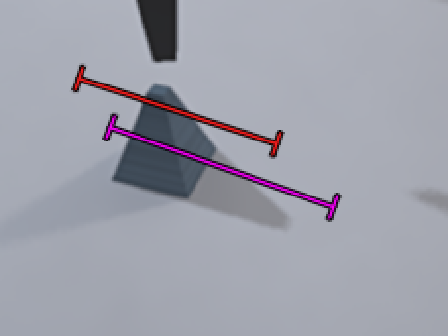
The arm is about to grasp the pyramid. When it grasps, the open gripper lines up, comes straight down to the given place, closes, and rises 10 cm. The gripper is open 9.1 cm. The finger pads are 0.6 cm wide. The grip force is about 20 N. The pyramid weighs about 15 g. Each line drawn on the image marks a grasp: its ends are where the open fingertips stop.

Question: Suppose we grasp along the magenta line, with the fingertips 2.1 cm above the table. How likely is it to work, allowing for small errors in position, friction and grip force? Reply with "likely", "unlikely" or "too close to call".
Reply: unlikely
